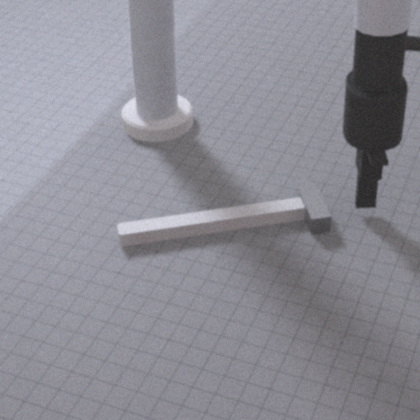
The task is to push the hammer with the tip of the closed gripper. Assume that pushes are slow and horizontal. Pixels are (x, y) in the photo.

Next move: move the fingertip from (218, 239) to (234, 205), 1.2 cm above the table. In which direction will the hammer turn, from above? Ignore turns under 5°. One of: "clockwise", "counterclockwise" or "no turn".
clockwise
